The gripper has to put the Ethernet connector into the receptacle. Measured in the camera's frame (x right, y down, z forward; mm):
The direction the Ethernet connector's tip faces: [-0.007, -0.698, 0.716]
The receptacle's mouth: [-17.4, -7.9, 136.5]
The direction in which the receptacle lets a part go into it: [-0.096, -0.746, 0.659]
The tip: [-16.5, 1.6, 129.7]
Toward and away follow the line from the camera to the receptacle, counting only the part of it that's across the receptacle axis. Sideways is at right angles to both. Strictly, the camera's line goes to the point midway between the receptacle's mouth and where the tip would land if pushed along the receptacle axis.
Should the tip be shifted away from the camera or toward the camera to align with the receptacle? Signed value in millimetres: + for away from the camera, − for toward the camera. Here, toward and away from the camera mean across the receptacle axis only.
-1.2
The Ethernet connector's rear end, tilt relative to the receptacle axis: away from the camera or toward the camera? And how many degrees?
toward, 4°
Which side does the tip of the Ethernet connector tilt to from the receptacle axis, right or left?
right
